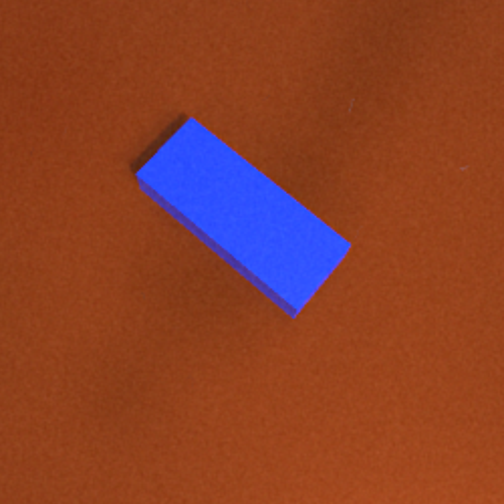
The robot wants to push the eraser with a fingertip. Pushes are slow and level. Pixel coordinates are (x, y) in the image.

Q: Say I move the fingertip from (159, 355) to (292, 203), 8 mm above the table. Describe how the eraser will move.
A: It slides, and turns counterclockwise by about 50° (seen from above).
